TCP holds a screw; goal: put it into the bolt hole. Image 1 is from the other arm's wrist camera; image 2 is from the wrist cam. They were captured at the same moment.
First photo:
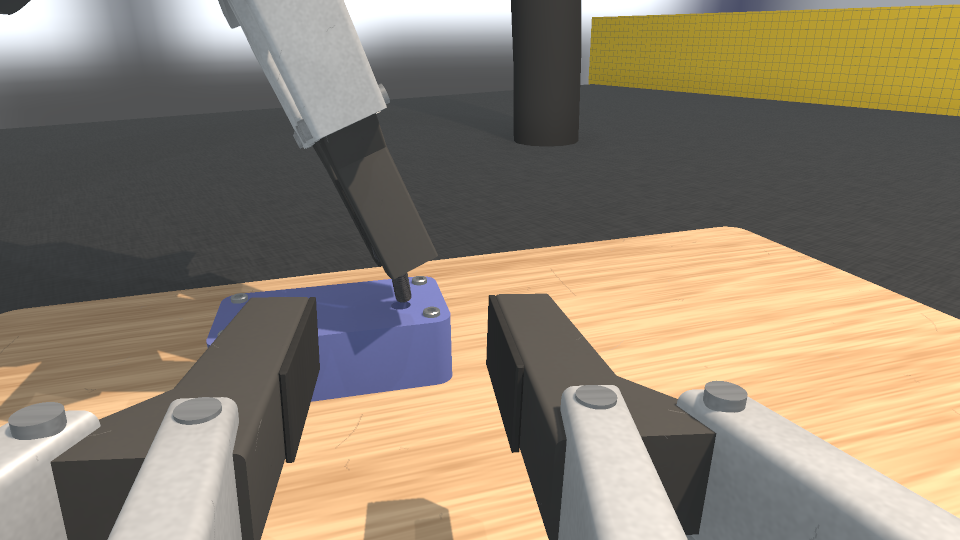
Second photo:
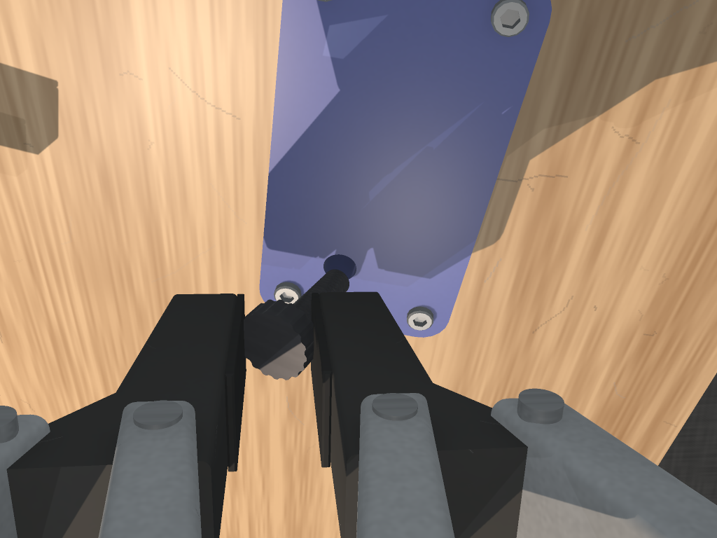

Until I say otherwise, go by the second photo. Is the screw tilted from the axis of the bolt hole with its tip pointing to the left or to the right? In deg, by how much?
20° right
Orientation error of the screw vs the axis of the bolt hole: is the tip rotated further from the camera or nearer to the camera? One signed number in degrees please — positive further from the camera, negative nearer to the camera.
8
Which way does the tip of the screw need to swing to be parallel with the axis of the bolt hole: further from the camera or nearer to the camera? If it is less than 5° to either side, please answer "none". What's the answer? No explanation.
nearer
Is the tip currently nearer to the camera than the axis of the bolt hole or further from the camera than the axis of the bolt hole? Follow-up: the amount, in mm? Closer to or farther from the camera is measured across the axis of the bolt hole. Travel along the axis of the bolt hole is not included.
1.0 mm further
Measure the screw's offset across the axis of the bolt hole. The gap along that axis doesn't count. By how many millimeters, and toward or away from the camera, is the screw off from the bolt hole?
1.0 mm away from the camera.
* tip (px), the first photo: (403, 297)
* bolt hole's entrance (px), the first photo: (400, 305)
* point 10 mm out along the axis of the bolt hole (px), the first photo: (398, 274)
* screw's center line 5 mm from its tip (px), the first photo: (401, 285)
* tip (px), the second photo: (337, 281)
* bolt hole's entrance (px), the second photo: (339, 267)
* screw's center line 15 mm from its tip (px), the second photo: (296, 321)
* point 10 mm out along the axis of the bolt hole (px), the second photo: (332, 304)
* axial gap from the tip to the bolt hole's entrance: 2.6 mm
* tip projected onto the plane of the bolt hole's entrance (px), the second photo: (339, 272)
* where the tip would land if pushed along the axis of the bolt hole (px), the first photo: (404, 304)
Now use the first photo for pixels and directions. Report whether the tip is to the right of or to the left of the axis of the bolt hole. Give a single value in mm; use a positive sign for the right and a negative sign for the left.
1.0
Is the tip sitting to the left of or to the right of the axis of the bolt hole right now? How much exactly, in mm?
1.0 mm right
